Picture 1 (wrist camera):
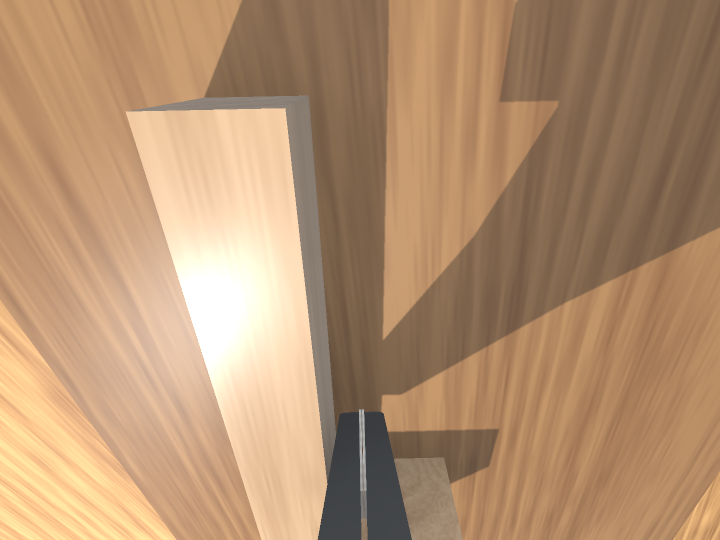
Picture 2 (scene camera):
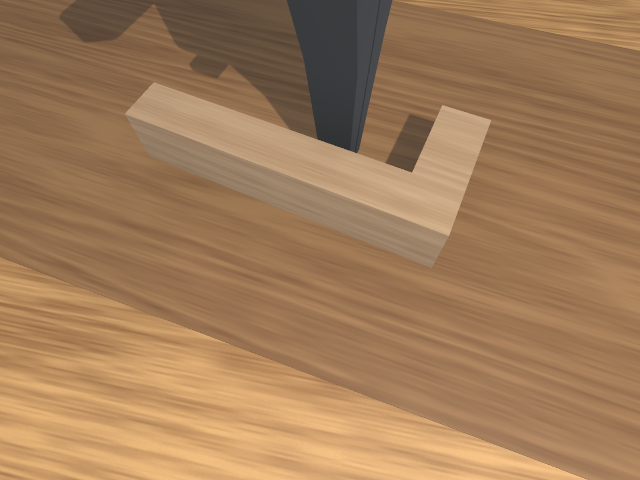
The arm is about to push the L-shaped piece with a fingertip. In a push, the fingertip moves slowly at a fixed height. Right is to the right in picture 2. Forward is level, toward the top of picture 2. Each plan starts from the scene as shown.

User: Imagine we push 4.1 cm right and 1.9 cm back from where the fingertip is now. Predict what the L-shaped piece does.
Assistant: It slides along with almost no turn.

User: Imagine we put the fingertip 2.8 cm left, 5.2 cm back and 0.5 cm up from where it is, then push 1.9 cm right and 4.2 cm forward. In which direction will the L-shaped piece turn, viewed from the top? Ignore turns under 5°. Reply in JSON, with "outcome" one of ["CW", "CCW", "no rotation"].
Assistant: {"outcome": "no rotation"}

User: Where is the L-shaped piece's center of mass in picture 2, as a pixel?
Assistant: (321, 170)

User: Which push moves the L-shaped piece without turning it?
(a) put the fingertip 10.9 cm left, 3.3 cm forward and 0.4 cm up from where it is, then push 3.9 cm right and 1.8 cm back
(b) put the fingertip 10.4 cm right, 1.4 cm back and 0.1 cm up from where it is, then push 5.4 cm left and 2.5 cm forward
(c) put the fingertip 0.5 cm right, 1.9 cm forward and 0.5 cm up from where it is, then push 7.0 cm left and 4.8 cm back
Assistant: (a)

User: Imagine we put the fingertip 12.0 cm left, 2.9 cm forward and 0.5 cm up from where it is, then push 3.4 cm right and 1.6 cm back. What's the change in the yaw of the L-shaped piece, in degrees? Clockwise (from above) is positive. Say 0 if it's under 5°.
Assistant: 0

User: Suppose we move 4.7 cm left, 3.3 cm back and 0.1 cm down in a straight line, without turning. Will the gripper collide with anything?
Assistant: Yes.

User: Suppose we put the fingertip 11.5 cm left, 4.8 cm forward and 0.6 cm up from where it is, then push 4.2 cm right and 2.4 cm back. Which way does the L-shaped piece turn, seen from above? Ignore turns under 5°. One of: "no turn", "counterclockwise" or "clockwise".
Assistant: no turn

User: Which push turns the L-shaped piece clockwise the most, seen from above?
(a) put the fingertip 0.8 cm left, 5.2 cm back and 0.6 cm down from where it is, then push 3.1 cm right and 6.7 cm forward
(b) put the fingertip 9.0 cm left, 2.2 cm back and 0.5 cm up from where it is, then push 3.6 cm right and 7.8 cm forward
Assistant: (b)

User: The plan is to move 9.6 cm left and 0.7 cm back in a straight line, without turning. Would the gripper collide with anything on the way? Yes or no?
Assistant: Yes
